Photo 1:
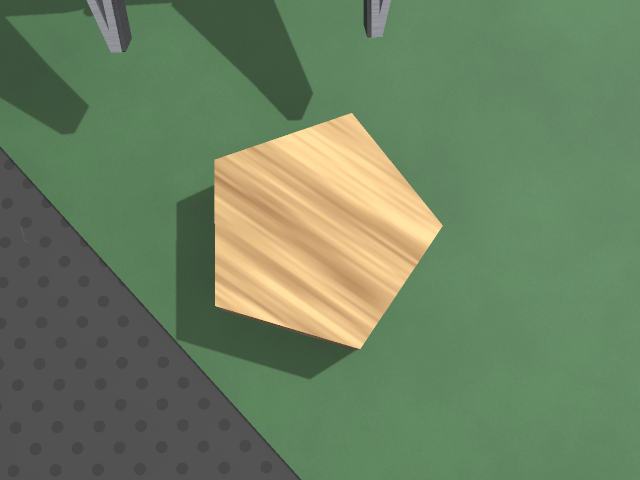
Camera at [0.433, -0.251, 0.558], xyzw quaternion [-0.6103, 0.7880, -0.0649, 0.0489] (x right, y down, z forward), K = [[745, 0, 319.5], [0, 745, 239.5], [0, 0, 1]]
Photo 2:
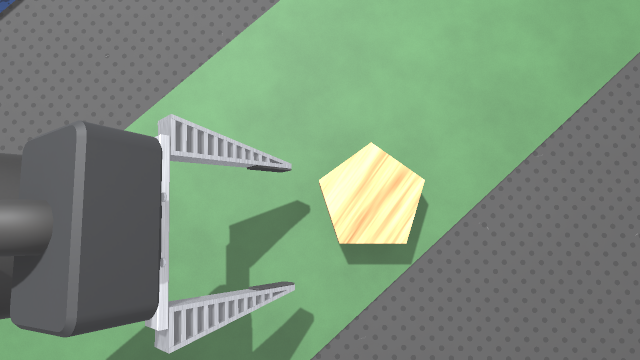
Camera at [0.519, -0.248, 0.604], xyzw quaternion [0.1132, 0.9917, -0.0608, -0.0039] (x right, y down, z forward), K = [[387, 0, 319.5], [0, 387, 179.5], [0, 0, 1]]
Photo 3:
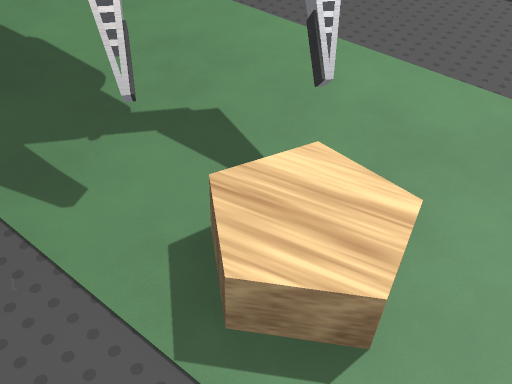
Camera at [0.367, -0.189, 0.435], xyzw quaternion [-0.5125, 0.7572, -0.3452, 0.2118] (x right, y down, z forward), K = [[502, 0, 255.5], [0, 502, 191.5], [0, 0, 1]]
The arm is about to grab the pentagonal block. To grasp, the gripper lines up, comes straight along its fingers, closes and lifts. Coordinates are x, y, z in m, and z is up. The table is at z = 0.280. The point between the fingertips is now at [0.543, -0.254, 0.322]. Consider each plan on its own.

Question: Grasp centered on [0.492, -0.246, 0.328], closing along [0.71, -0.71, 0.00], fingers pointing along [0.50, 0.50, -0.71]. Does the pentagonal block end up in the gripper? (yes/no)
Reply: no

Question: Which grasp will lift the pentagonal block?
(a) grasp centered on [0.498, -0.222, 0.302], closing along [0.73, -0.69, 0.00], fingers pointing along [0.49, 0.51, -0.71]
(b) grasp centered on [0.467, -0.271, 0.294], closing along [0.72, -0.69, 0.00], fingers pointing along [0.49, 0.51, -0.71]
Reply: (b)

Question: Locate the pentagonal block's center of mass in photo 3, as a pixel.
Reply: [307, 238]

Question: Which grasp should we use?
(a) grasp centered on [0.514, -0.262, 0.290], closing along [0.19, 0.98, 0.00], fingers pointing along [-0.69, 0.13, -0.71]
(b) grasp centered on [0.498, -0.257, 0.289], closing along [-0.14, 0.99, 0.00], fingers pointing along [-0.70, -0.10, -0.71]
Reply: (b)

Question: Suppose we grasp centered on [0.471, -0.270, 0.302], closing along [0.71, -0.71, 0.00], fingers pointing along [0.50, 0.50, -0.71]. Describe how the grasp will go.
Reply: It's held firmly, and lifts cleanly.

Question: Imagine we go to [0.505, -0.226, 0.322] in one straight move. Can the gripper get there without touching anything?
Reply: Yes
